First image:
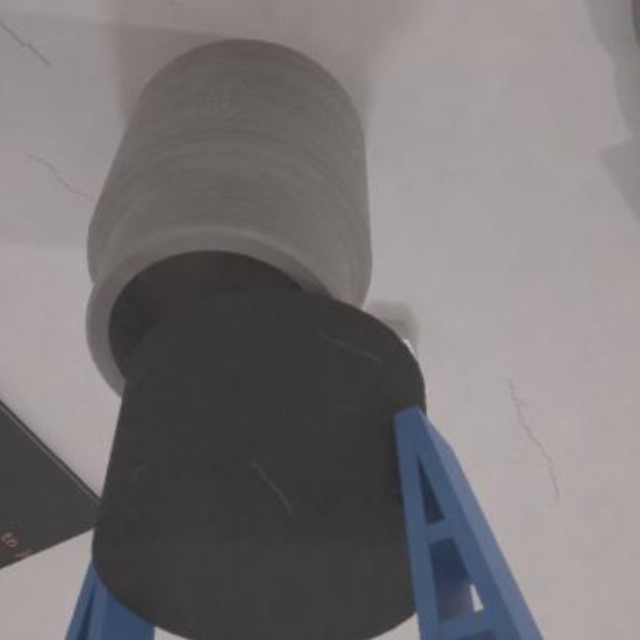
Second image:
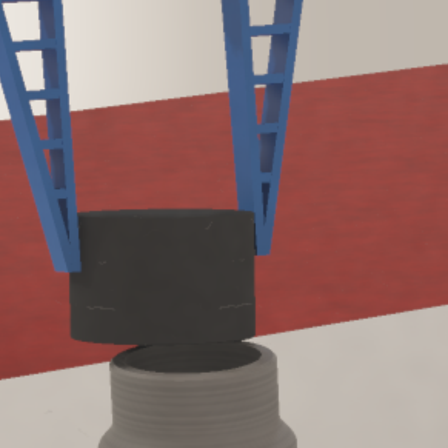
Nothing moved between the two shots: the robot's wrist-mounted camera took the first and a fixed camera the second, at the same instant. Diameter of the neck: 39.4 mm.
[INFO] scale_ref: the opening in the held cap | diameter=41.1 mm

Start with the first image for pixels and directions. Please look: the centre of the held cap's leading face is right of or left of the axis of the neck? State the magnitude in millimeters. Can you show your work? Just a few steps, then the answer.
Leading end at (275, 397), neck at (216, 343)
Gap along the axis ≈ 3.1 mm
Pushed straight on, it lands at (276, 384)
Its miss has a component of 63.1 px right
Scale that way ≈ 6.7 px/mm
Offset = 63.1 / 6.7 = 9.4 mm
Answer: right, 9.4 mm
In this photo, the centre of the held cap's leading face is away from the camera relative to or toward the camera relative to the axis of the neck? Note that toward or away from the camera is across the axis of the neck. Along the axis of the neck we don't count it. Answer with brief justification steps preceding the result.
The first image: leading end at (275, 397), neck at (216, 343)
The second image: leading end at (162, 336), neck at (192, 357)
Let g be the gap along the axis, d the offset away from the first image's camera, and s the offset to the right in the first image
s ≈ 9.4 mm
In the first image it looks 6.6 mm out along the axis: 0.61 g + 0.79 d - 0.04 s = 6.6
In the second image it looks 5.1 mm out along the axis: 0.97 g + 0.22 d + 0.07 s = 5.1
Solving: g = 3.1 mm, d = 6.4 mm
Answer: away
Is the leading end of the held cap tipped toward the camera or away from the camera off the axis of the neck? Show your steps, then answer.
Leading end at (275, 397)
20 mm back along its center line: (267, 508)
If it were straight, that would be at (268, 495)
The difference has a component of 14.4 px away from the camera
At about 5.24 px/mm, that's 14.4 / 5.24 = 2.7 mm
Its tail end leans asin(2.7 / 20) = 8° that way, so its leading end points toward the camera
Answer: toward
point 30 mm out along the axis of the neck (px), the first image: (194, 491)
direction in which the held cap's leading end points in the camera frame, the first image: [0.06, -0.70, 0.71]
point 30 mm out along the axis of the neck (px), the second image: (186, 231)
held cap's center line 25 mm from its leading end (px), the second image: (161, 231)
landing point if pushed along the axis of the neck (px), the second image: (163, 349)
